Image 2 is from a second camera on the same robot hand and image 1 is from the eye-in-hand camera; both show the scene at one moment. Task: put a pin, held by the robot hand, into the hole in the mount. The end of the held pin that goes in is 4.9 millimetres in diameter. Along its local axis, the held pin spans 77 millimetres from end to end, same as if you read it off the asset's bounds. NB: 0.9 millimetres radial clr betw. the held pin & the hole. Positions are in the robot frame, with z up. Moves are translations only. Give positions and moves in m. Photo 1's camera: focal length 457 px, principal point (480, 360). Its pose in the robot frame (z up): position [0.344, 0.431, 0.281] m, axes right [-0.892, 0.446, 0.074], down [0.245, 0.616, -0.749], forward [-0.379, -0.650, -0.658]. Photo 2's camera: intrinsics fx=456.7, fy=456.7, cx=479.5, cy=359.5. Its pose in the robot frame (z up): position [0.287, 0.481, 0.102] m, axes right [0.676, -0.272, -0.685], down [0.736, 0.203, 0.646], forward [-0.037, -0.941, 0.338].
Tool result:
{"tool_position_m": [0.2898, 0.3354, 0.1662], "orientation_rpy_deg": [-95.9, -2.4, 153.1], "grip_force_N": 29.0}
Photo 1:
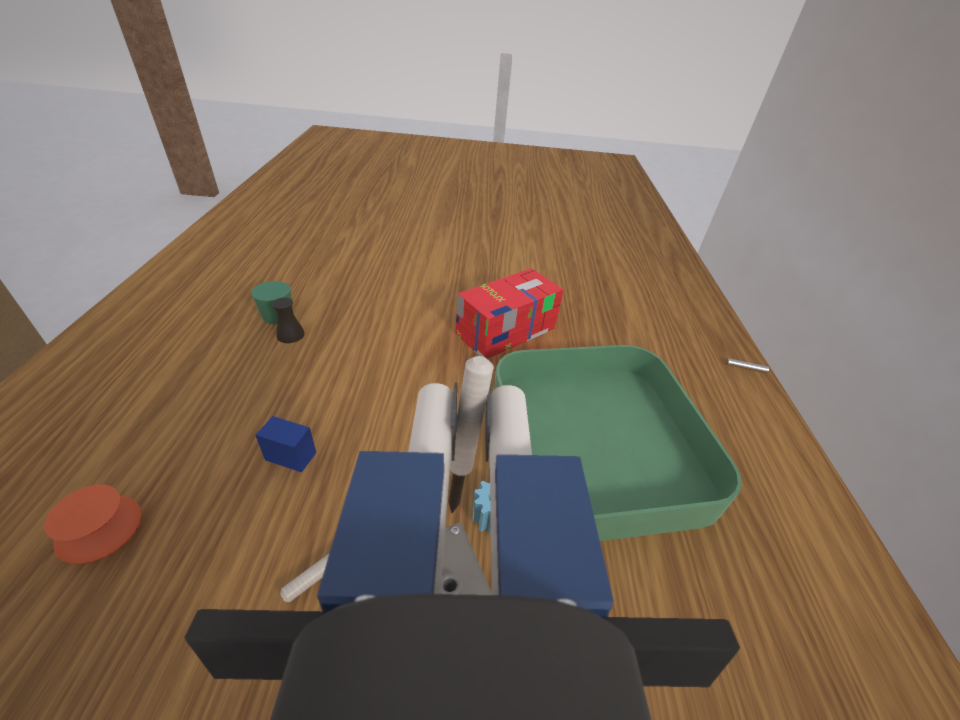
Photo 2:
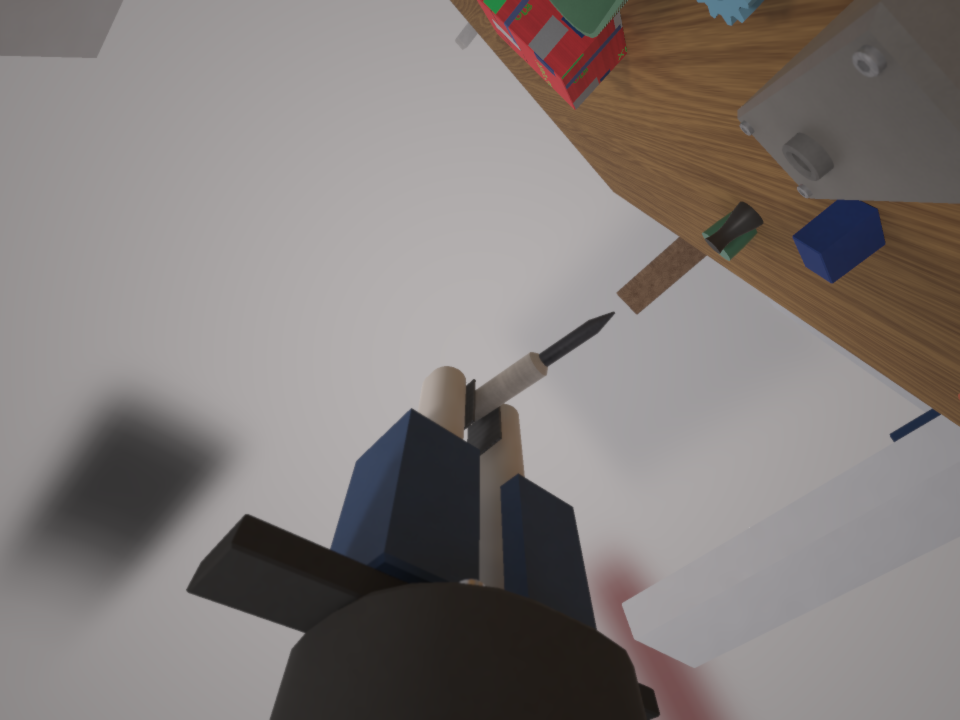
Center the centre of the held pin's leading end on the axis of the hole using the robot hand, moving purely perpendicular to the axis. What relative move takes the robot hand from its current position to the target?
[0.0012, -0.0002, 0.0000]
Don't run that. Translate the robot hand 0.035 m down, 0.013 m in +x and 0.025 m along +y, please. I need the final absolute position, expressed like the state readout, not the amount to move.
[0.3028, 0.3604, 0.1312]
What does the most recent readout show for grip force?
29.0 N
